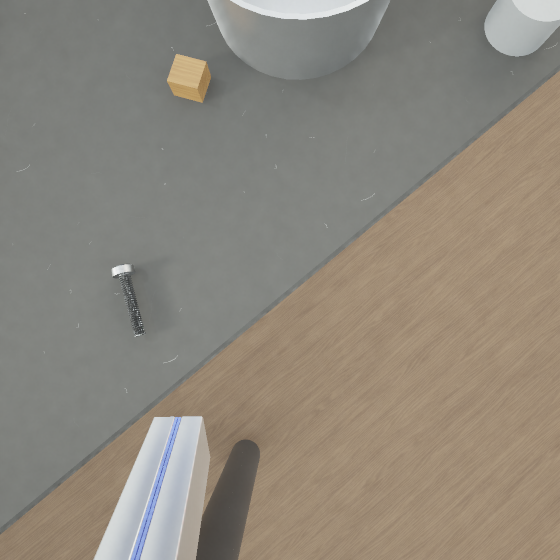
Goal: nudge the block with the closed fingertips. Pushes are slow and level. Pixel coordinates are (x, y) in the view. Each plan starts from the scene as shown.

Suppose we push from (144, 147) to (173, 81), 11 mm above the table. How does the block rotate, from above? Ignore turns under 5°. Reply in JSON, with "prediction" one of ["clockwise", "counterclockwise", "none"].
{"prediction": "clockwise"}

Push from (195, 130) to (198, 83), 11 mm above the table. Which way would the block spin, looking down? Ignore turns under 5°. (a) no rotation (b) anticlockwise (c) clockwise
b

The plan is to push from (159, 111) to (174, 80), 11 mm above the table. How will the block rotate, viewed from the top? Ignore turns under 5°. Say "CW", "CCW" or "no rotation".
CW
